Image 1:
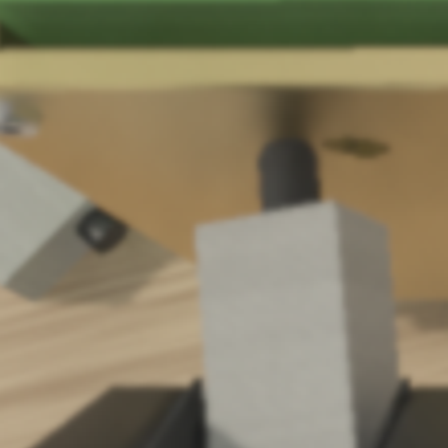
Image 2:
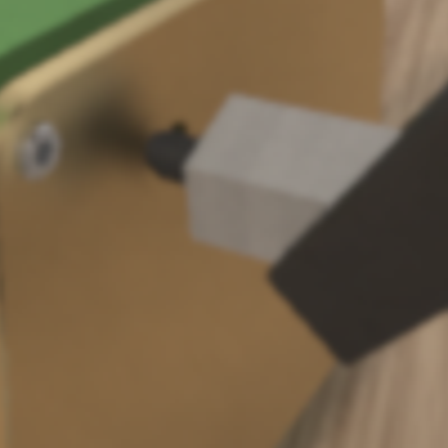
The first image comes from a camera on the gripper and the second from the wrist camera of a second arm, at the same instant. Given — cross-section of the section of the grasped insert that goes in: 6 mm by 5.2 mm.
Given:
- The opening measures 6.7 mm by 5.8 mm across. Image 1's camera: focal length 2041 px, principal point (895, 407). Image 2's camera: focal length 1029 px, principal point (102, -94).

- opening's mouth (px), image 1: (356, 146)
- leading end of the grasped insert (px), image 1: (286, 145)
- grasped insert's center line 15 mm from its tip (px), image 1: (299, 313)
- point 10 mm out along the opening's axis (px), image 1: (351, 258)
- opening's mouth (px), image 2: (175, 144)
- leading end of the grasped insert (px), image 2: (152, 150)
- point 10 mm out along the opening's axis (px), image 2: (252, 168)
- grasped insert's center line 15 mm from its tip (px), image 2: (280, 181)
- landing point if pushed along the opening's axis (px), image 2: (149, 149)
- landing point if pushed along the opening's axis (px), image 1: (287, 140)
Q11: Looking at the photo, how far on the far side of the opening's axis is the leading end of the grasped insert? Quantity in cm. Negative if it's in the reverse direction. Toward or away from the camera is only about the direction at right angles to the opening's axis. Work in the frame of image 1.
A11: -0.02
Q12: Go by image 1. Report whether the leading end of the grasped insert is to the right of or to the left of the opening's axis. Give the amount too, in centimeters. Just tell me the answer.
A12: 0.58 cm left
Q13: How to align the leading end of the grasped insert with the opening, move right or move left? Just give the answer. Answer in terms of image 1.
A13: right
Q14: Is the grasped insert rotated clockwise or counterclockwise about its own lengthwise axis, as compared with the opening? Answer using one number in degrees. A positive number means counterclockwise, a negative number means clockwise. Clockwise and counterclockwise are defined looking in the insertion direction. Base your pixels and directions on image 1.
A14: +11
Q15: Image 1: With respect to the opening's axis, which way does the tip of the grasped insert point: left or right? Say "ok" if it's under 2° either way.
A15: left
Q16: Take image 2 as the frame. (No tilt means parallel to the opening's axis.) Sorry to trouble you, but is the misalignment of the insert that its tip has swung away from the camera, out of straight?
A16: No
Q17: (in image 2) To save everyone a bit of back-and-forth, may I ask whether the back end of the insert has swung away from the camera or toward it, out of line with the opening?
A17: Away
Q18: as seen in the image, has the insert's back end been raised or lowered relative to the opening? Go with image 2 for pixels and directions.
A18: it's been raised.
